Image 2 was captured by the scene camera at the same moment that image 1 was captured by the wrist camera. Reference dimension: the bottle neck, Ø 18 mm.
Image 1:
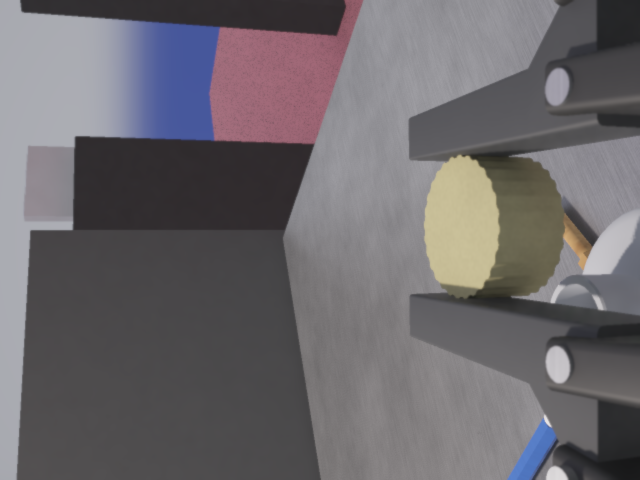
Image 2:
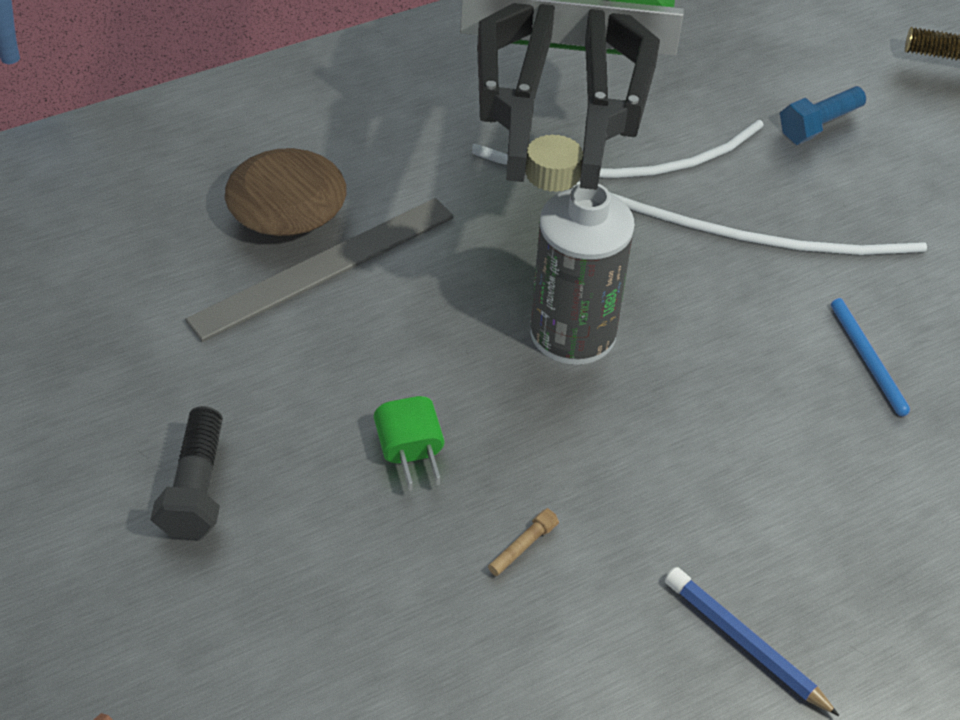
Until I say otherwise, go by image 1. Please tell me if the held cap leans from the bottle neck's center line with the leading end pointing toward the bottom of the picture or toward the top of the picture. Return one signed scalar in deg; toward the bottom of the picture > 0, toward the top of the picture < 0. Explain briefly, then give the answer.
Leading end at (519, 226)
10 mm back along its center line: (470, 227)
If it were straight, that would be at (468, 226)
The difference has a component of 0.8 px toward the bottom of the picture
At about 5.82 px/mm, that's 0.8 / 5.82 = 0.1 mm
Its rear end leans asin(0.1 / 10) = 1° that way, so its leading end points toward the top of the picture
So: -1
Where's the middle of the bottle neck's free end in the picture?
(575, 324)
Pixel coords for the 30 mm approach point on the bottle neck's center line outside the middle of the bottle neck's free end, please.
(420, 330)
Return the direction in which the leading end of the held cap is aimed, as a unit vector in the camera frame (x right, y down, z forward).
[0.94, -0.01, 0.35]
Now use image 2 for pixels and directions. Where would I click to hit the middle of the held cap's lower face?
(553, 174)
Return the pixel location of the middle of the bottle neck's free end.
(590, 195)
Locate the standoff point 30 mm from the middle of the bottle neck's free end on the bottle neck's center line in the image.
(596, 145)
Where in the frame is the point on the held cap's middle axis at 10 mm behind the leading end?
(554, 156)
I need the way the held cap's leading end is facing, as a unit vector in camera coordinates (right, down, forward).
[-0.05, 0.69, 0.72]
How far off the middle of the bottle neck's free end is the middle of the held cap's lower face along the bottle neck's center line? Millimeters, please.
11.0 mm
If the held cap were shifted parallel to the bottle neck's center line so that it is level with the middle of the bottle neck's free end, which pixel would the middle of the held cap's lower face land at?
(551, 192)
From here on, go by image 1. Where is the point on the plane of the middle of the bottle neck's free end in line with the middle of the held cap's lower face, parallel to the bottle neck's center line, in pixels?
(574, 226)
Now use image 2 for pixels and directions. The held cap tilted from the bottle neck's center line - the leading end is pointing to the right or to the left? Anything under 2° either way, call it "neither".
neither
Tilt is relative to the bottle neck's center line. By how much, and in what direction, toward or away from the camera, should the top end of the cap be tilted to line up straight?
5° toward the camera
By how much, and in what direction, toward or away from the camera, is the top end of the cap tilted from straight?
5° away from the camera
